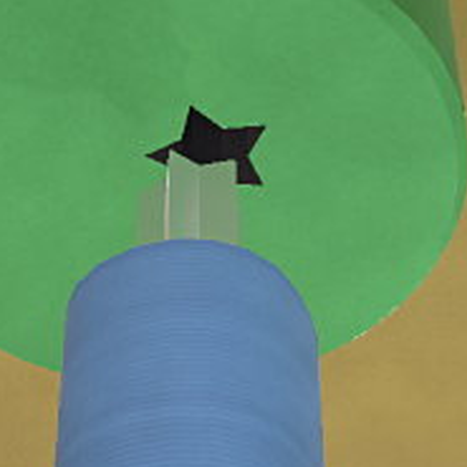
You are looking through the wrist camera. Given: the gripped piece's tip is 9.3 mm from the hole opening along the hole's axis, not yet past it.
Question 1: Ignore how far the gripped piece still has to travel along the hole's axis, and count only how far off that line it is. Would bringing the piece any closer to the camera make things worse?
Yes
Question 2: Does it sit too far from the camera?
No.
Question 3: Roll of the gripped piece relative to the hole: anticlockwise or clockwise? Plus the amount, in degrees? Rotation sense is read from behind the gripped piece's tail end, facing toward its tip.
7 degrees anticlockwise
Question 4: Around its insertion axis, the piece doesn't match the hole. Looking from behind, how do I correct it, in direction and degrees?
Clockwise by 7°
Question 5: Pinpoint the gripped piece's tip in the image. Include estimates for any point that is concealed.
(193,187)
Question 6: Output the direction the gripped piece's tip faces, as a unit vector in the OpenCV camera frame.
[0.01, -0.83, 0.56]
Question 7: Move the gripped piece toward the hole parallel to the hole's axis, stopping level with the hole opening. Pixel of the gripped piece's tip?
(194,128)
